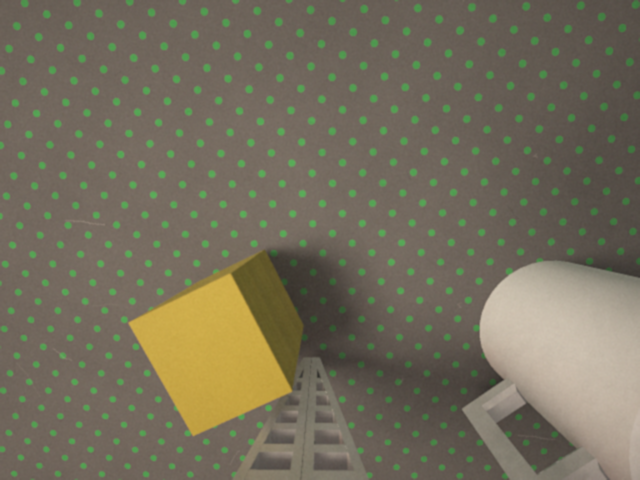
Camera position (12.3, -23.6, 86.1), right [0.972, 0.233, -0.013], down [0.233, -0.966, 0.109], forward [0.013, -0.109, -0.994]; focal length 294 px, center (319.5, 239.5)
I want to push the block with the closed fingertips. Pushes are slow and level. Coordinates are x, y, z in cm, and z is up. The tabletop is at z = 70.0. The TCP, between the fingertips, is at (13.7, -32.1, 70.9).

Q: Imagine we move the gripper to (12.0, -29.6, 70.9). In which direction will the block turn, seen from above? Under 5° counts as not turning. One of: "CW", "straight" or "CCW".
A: CCW
